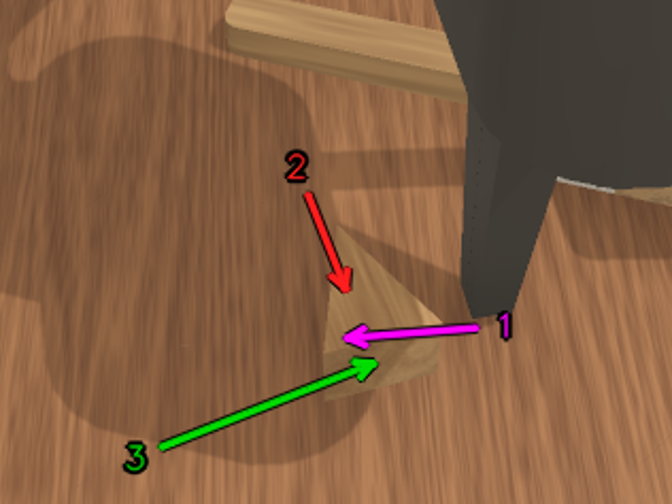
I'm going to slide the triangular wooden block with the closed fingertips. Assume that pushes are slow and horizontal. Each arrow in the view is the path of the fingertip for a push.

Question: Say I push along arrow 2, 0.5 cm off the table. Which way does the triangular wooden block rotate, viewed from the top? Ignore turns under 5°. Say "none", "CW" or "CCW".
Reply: none
